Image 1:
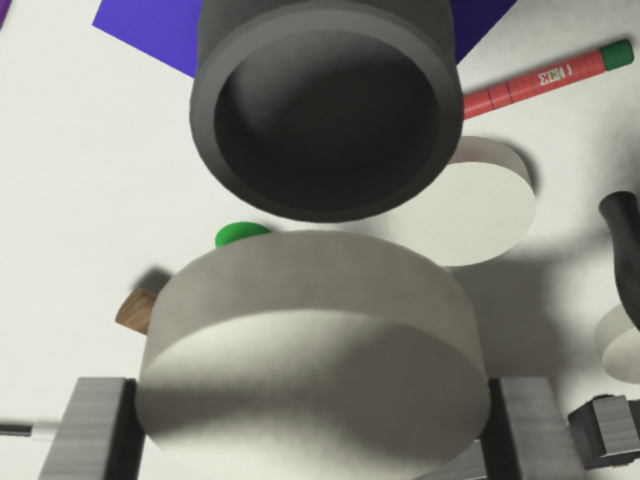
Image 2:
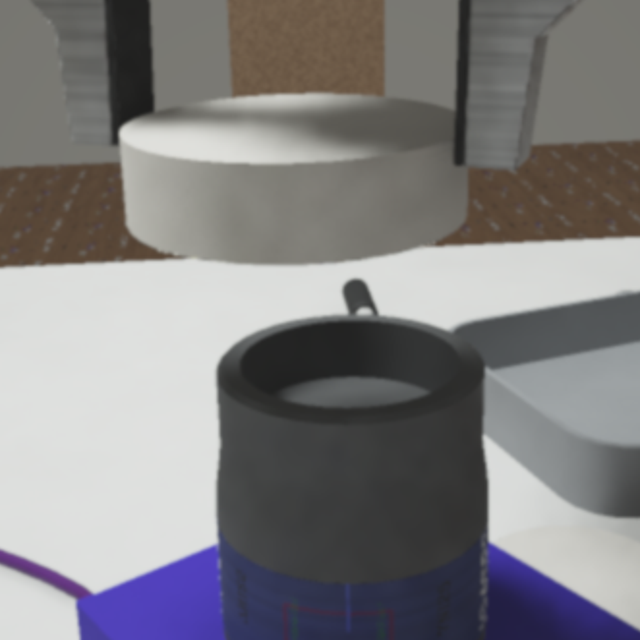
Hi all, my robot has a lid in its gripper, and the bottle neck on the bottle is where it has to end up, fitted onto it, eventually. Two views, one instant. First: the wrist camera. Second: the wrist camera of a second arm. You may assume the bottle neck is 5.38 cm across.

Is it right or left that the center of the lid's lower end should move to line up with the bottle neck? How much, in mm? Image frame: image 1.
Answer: right, 3 mm
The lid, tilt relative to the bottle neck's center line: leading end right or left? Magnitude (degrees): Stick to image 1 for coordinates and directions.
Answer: 0 degrees
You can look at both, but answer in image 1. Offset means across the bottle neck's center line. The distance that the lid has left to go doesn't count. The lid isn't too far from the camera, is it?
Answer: Yes, it is.
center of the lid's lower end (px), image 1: (313, 340)
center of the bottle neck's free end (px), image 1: (326, 130)
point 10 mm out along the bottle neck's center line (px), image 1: (326, 164)
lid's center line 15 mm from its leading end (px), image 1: (312, 414)
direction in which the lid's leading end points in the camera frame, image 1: [0.00, -0.73, 0.69]
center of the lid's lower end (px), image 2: (297, 213)
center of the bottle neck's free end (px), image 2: (349, 359)
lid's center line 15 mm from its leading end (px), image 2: (294, 128)
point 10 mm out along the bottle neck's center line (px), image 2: (348, 313)
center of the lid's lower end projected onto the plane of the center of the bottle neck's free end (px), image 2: (303, 399)
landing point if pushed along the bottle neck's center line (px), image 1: (313, 205)
